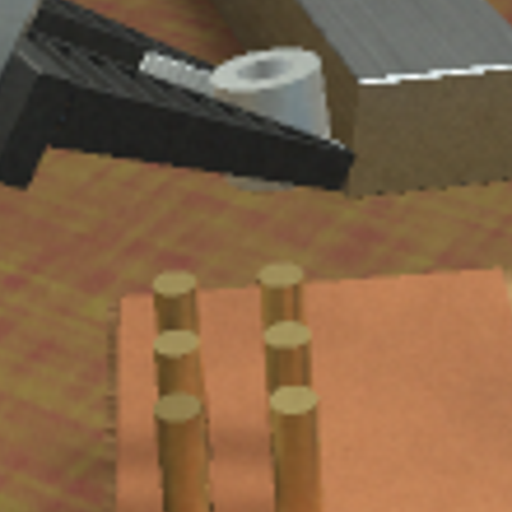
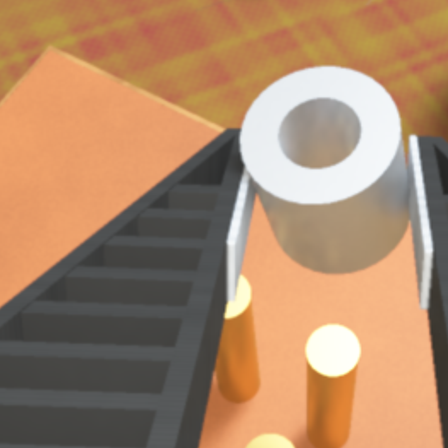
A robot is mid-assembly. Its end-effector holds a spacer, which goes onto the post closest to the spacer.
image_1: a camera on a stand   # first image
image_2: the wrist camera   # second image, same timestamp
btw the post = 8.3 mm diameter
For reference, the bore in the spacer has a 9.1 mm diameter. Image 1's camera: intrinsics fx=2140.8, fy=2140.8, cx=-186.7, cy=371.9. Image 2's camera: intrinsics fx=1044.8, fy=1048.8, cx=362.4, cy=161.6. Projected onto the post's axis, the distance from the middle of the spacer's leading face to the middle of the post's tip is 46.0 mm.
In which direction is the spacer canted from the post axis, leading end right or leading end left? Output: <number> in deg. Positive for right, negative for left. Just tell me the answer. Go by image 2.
9
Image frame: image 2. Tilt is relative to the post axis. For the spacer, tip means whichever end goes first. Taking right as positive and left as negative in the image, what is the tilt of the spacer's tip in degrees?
9°
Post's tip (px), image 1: [293, 399]
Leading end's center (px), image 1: [280, 171]
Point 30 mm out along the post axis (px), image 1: [285, 254]
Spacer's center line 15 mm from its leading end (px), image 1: [267, 84]
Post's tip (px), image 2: [333, 350]
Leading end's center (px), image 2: [341, 210]
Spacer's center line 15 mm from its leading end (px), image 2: [323, 145]
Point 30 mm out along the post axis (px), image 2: [337, 267]
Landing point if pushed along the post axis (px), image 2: [333, 350]
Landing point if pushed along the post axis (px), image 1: [293, 399]
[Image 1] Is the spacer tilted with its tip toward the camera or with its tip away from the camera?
It's tilted 8° with its tip toward the camera.
